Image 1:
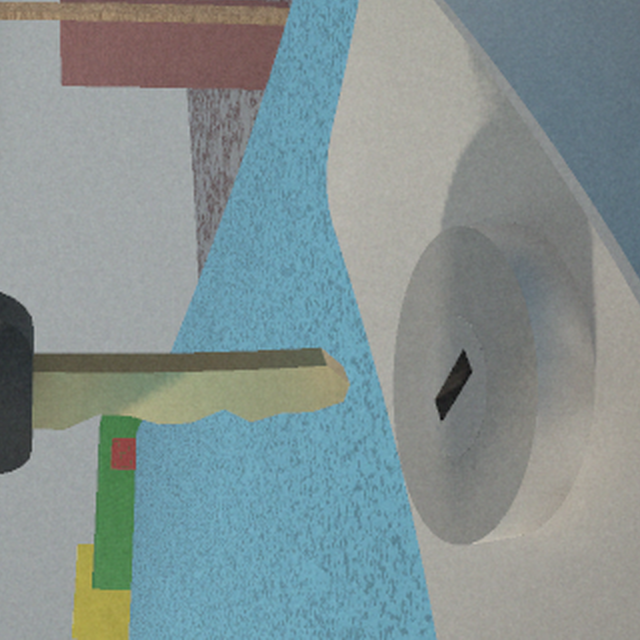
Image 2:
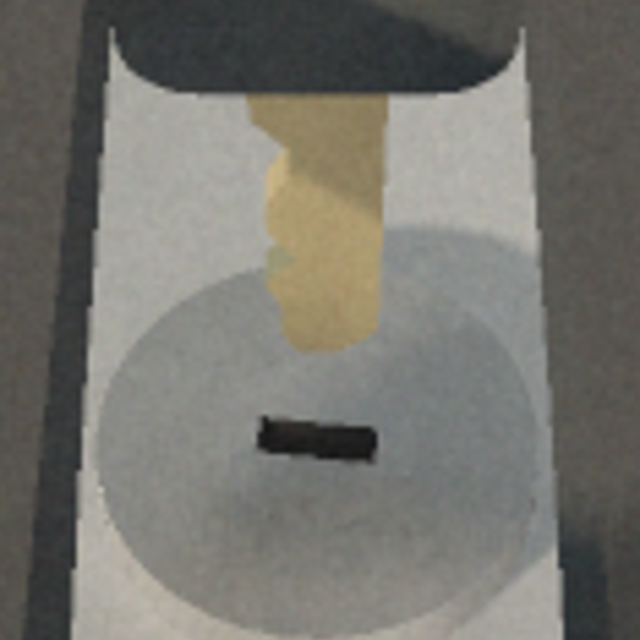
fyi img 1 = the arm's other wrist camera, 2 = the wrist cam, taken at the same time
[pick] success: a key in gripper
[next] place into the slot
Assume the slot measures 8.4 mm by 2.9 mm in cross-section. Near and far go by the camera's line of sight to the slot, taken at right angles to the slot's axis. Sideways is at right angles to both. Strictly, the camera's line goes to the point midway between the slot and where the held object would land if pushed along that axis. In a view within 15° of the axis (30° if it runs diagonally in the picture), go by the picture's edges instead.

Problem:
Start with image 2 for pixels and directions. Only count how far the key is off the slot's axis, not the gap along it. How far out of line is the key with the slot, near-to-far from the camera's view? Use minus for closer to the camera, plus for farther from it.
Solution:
+1.3 mm
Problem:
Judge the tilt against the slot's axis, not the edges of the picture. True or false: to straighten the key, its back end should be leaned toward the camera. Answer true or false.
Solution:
false
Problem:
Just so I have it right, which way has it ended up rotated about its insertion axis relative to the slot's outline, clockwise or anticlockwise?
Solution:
Anticlockwise
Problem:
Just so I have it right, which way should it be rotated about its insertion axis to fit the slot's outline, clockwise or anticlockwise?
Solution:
Clockwise
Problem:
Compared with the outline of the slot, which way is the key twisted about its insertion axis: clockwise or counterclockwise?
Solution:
It's twisted counterclockwise.
